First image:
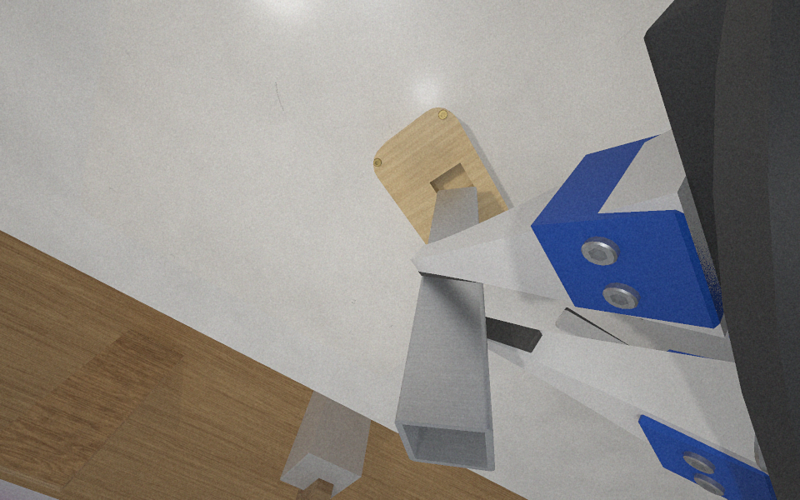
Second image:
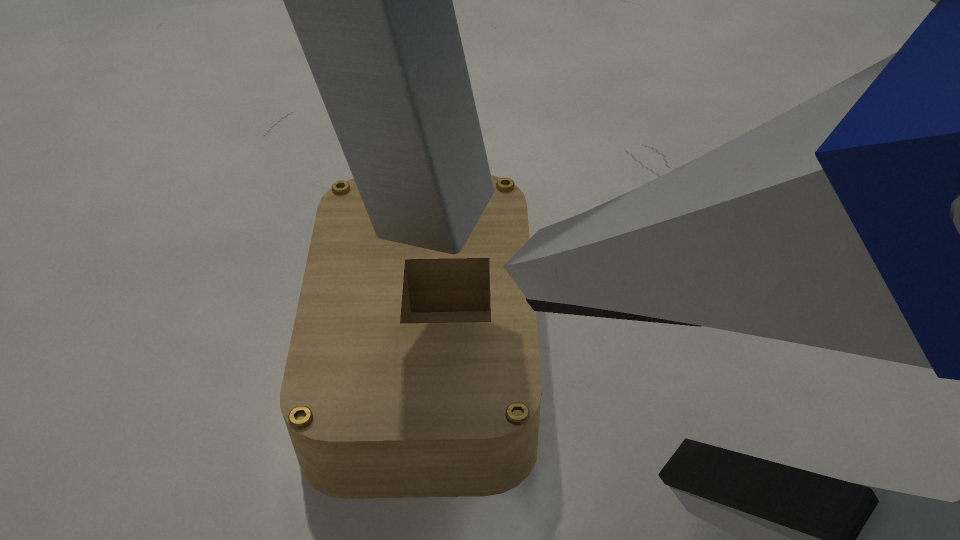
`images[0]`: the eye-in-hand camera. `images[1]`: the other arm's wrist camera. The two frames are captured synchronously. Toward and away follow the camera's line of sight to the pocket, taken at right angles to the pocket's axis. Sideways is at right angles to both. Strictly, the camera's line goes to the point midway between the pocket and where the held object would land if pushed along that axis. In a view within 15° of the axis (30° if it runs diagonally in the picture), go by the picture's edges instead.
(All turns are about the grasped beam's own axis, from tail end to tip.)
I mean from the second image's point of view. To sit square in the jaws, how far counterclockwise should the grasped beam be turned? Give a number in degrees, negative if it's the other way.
25
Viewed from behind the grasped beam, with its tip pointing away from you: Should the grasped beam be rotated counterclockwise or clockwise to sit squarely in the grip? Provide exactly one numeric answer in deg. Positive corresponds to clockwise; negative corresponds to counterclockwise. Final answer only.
-25
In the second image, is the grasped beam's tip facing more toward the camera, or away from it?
away
